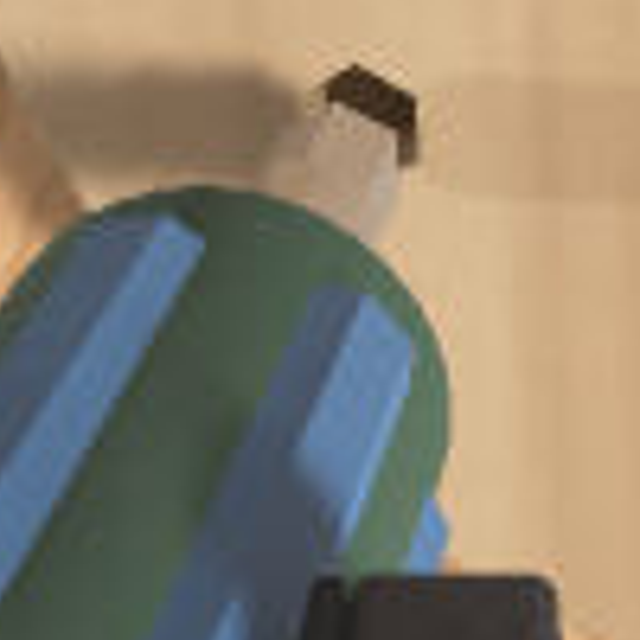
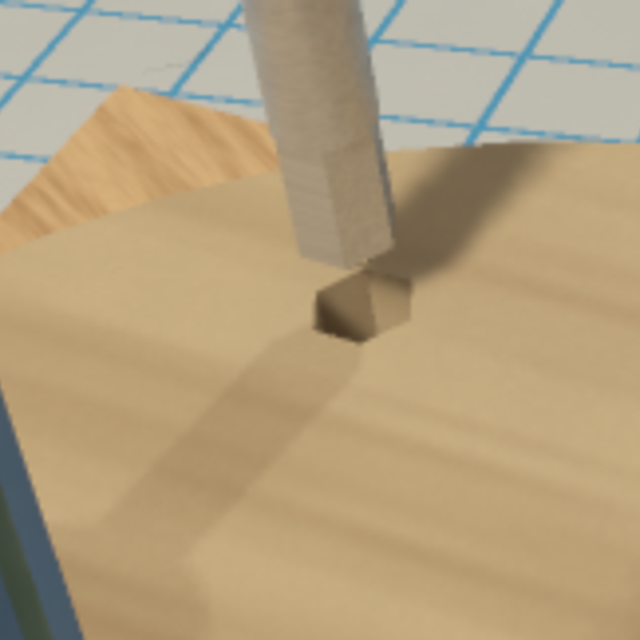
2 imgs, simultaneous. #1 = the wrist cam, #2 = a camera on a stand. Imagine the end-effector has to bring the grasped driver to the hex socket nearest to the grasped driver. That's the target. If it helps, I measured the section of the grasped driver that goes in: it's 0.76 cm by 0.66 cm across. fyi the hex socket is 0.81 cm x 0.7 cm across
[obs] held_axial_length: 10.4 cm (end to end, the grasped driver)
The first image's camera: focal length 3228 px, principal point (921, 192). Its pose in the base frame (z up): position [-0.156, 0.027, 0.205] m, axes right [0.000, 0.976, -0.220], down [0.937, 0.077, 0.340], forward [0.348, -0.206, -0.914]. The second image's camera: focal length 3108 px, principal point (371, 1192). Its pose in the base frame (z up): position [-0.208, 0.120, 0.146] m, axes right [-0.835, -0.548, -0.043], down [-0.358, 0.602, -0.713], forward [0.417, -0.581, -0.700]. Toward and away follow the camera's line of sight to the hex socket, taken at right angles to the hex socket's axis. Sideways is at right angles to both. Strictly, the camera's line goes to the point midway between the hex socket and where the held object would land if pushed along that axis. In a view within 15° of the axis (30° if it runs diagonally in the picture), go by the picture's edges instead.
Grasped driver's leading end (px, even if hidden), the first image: (342, 161)
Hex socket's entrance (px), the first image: (358, 128)
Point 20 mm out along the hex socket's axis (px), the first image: (297, 251)
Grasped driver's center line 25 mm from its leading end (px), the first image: (256, 330)
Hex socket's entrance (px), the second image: (362, 305)
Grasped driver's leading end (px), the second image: (349, 239)
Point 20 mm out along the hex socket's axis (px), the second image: (312, 62)
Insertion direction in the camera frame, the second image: [0.16, 0.56, 0.81]
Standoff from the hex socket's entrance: 5.8 mm
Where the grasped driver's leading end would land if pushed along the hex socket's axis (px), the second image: (362, 305)
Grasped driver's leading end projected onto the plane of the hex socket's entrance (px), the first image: (358, 128)
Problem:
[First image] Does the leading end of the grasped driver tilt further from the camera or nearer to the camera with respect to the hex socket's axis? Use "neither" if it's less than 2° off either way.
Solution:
neither
